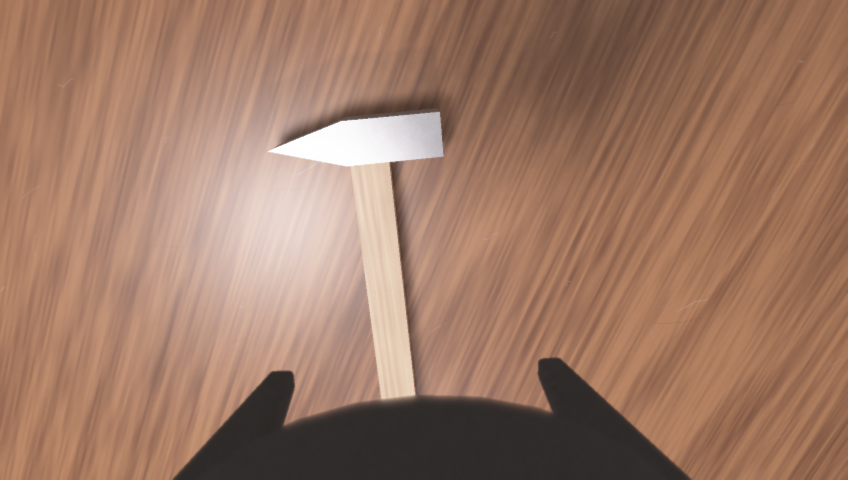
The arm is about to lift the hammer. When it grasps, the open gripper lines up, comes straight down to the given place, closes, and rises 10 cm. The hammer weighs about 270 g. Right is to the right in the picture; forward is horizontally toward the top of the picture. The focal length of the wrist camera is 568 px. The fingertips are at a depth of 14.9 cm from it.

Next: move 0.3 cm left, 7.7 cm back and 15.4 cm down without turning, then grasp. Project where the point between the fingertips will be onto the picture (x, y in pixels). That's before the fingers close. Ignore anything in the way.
(406, 351)

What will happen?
It swings in the fingers, since they grip too far from its center of mass.
